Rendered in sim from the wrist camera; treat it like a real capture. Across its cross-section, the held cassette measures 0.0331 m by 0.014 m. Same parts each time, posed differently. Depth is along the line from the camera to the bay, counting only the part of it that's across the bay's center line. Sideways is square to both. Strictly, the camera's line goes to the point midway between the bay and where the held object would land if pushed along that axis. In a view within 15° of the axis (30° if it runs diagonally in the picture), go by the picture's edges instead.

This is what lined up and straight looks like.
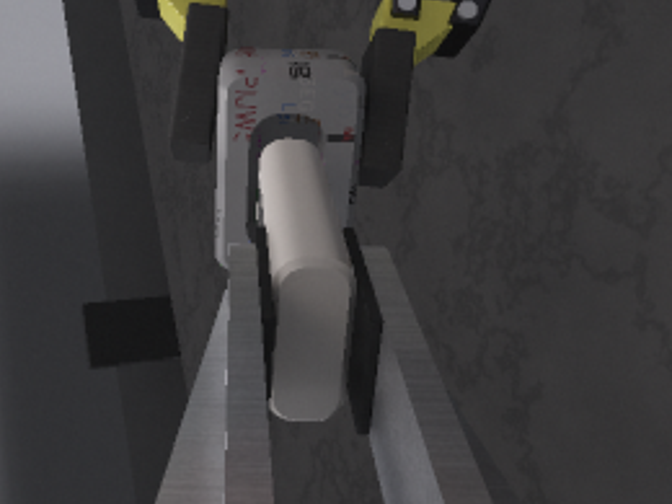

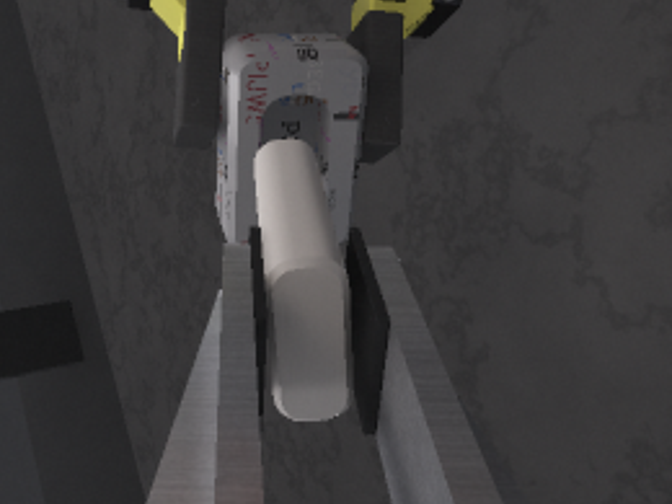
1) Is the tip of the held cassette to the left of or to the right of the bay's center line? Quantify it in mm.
left, 5.7 mm

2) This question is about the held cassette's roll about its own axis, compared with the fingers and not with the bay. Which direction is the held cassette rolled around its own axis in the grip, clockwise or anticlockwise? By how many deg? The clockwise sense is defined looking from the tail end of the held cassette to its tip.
anticlockwise, 7°

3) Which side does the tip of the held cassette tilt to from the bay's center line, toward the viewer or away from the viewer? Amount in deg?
away, 4°

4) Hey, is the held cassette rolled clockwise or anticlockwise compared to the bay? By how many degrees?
anticlockwise, 7°

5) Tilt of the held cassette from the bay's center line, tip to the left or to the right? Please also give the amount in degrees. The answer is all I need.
right, 7°

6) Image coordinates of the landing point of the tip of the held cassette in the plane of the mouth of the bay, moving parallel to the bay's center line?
[271, 173]

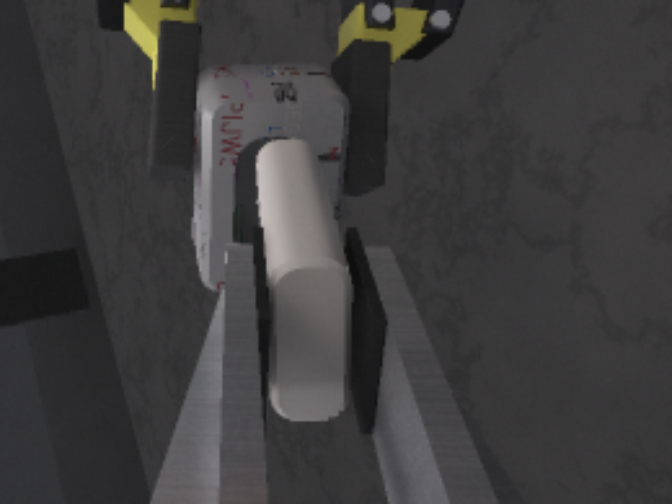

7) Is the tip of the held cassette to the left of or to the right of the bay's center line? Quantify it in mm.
right, 4.1 mm

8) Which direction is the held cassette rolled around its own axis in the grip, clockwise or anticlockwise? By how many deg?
anticlockwise, 4°

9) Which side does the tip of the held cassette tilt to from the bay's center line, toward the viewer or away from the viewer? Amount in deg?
away, 7°

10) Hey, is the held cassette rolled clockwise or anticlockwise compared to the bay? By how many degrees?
anticlockwise, 4°

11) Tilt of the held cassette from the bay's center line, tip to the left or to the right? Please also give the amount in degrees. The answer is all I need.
right, 6°

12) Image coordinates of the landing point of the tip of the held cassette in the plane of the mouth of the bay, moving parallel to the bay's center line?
[282, 192]

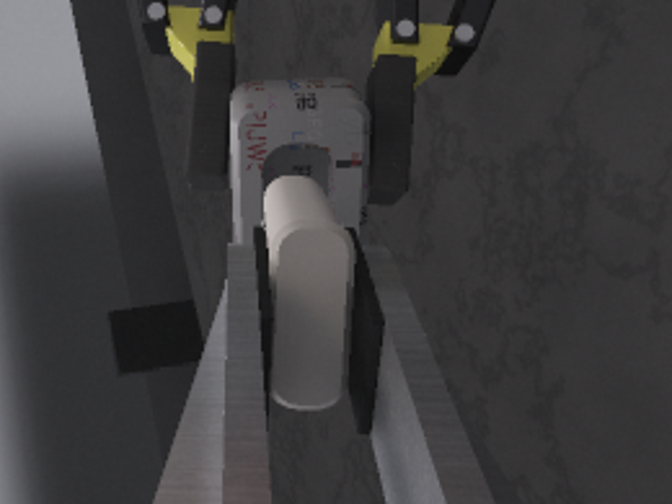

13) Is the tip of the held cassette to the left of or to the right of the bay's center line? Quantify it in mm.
left, 2.8 mm

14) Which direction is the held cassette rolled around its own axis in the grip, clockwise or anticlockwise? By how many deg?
0°

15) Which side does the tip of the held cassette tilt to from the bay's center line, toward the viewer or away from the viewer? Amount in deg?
away, 15°

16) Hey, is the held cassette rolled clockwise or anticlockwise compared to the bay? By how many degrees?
clockwise, 3°

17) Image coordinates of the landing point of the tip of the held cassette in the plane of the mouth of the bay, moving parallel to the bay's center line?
[286, 212]

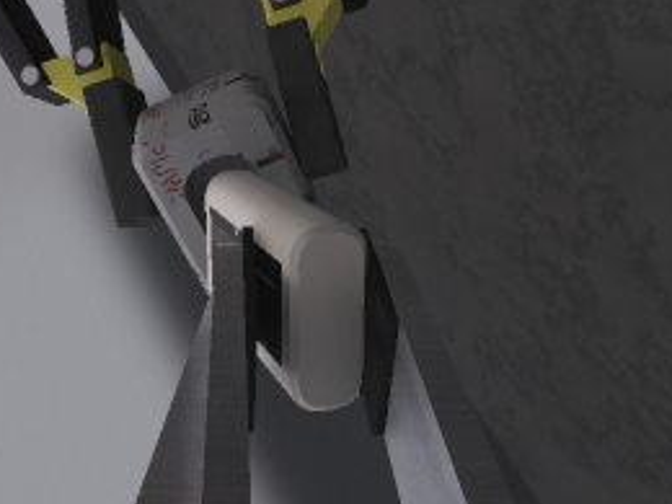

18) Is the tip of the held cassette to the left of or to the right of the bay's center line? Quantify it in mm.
left, 2.0 mm

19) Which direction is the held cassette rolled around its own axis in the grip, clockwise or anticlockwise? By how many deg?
anticlockwise, 3°

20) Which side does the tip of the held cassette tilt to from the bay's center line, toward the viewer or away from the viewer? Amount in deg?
away, 16°

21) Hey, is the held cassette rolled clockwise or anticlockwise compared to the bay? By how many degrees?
clockwise, 26°

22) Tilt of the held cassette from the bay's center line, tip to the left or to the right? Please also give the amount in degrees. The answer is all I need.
left, 15°

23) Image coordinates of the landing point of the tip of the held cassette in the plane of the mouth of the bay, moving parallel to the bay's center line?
[233, 227]

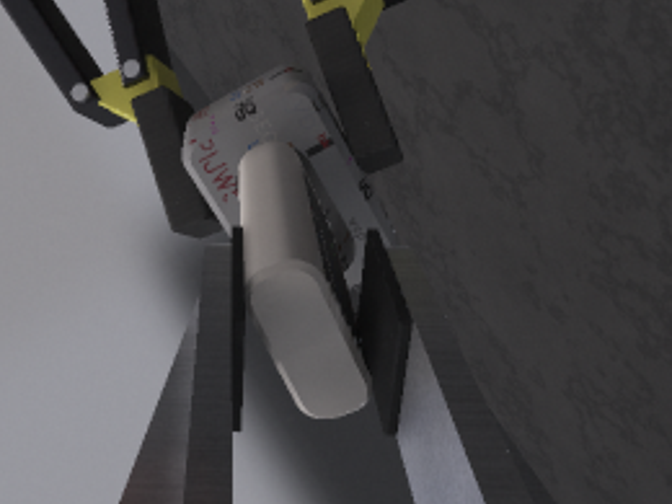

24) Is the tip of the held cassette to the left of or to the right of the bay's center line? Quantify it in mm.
left, 1.6 mm

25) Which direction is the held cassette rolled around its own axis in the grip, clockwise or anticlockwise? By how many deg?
anticlockwise, 26°

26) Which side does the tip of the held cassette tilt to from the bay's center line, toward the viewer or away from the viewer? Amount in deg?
toward, 1°

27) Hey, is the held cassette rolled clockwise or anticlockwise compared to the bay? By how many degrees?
clockwise, 5°

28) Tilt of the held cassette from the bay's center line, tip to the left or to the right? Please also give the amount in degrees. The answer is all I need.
0°

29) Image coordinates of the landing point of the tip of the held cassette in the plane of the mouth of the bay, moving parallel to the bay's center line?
[287, 203]

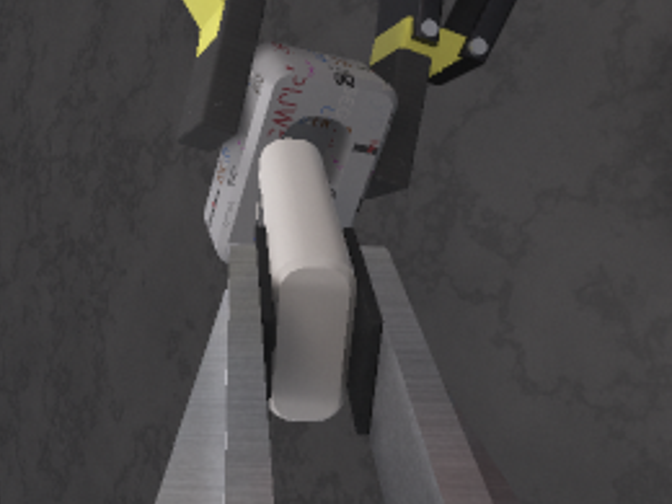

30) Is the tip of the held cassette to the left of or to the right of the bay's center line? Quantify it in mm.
left, 6.9 mm

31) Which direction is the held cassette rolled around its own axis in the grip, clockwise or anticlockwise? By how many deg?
0°

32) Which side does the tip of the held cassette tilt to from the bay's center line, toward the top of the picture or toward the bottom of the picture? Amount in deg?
down, 2°

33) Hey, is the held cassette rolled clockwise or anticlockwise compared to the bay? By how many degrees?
anticlockwise, 14°

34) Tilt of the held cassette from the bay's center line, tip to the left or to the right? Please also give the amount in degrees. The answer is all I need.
right, 11°

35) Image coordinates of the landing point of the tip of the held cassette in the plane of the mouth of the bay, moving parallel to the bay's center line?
[275, 184]

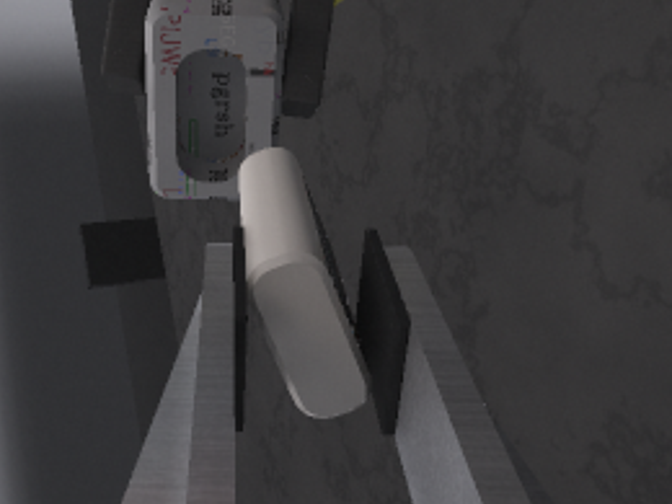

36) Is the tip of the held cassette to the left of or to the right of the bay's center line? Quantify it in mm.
right, 17.6 mm

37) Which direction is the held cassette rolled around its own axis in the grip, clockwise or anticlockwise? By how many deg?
anticlockwise, 24°

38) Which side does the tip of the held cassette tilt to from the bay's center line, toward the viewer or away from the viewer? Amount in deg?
away, 8°

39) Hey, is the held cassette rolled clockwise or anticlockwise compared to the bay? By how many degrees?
anticlockwise, 24°

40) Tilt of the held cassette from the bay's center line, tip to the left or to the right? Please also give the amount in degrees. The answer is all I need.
left, 1°

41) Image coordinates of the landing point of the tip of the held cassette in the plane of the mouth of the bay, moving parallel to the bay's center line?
[279, 154]
